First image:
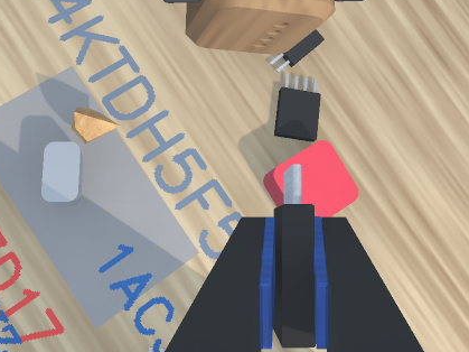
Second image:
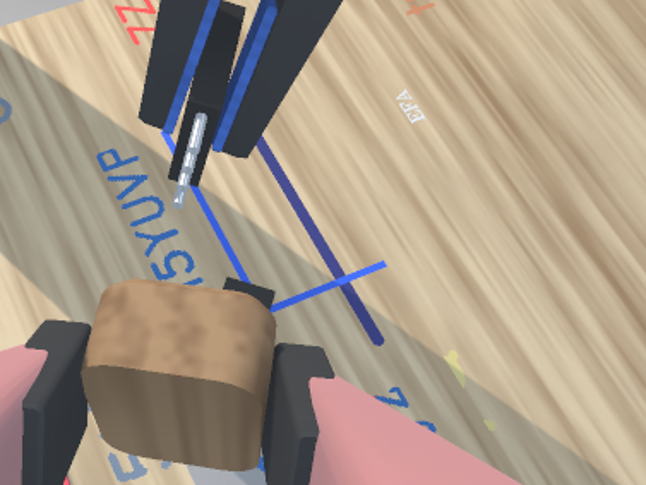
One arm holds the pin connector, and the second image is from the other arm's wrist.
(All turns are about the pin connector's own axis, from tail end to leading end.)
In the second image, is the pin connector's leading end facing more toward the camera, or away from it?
toward
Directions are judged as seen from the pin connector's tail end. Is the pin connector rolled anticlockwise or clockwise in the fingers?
clockwise
